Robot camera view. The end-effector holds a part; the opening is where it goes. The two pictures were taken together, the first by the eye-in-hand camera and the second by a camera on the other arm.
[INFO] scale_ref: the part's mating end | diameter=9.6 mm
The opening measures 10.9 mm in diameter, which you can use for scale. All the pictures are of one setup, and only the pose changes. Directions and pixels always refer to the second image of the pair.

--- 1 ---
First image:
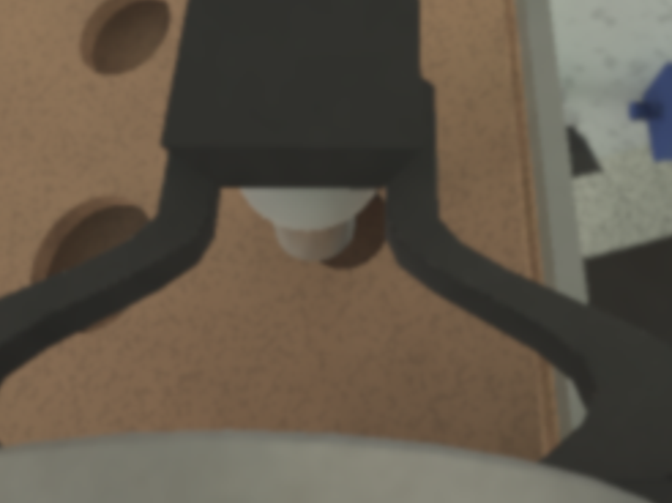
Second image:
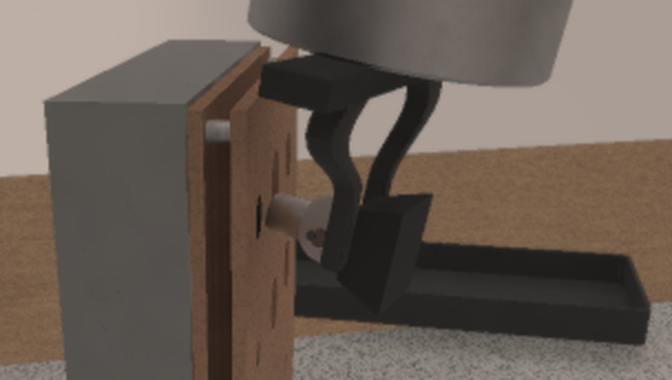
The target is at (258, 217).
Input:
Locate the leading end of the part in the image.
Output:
(273, 211)

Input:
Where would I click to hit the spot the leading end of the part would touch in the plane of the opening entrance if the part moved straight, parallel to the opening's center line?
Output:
(260, 210)

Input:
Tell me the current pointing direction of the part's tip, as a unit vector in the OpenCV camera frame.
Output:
[-0.88, -0.33, 0.35]

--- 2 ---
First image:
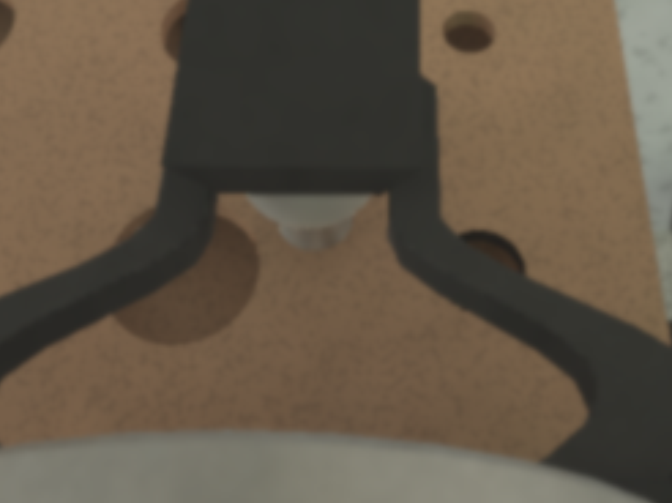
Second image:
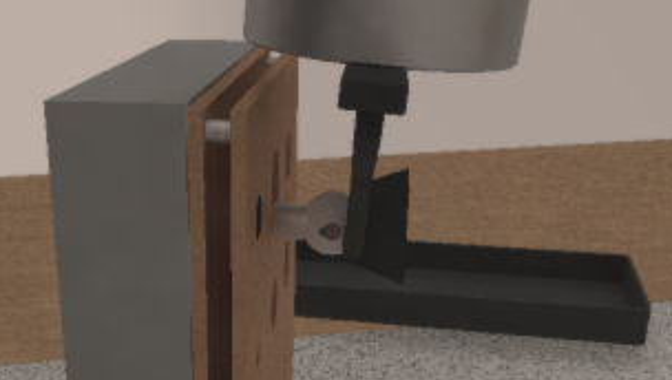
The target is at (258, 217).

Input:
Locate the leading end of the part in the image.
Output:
(273, 220)

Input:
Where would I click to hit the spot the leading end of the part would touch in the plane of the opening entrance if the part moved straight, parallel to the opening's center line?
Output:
(268, 220)

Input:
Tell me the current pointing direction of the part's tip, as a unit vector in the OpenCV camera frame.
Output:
[-0.99, -0.05, 0.13]

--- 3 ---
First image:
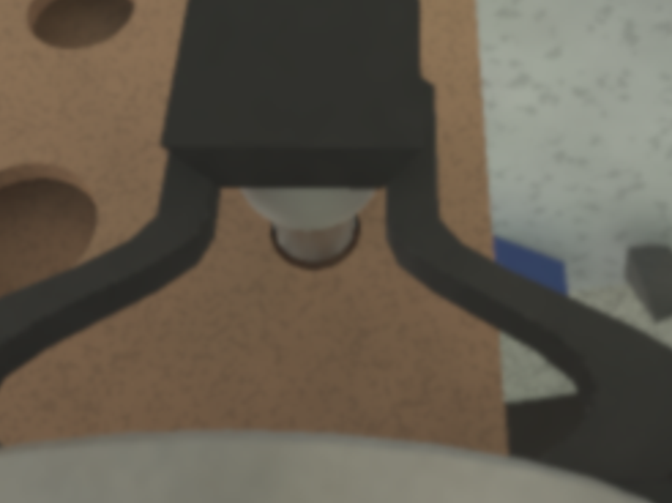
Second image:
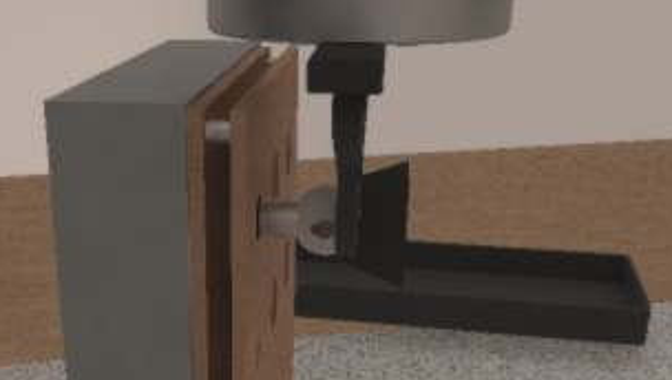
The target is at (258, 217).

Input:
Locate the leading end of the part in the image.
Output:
(261, 217)

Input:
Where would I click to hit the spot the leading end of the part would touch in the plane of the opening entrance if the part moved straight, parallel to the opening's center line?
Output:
(258, 217)

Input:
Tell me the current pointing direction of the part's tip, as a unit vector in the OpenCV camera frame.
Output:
[-0.99, -0.05, 0.13]

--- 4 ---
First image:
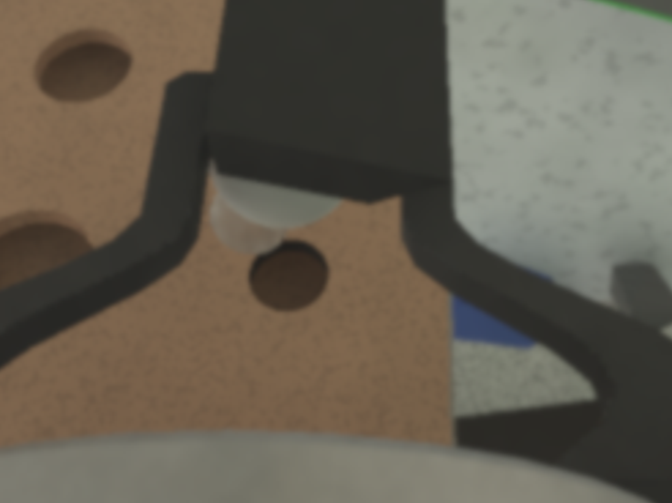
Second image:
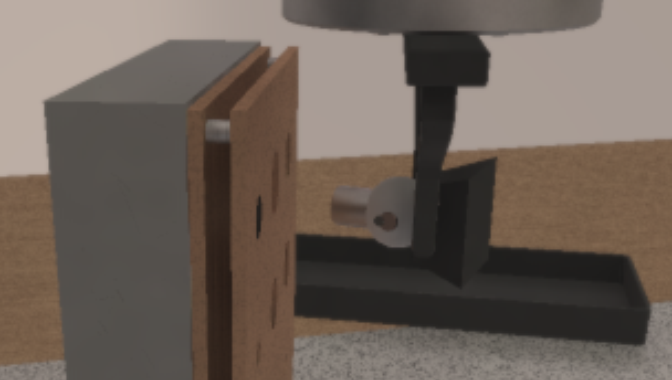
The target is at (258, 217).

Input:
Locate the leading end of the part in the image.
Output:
(337, 204)

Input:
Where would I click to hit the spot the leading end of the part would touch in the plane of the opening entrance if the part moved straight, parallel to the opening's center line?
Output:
(260, 202)

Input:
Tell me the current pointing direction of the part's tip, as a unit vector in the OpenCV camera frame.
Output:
[-0.88, -0.17, 0.44]

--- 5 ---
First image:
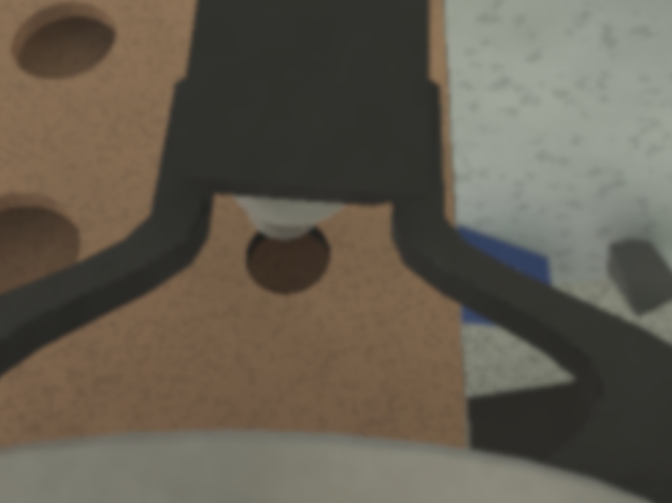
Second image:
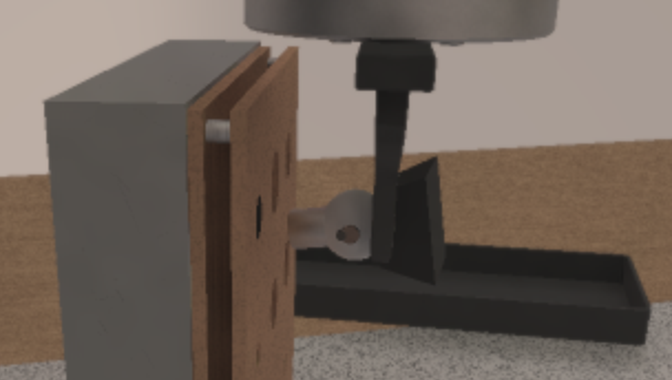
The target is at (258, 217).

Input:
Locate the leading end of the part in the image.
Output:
(292, 229)

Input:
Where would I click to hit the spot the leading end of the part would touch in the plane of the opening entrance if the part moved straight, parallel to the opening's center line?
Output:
(258, 228)

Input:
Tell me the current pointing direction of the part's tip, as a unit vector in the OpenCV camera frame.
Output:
[-0.94, 0.03, 0.33]
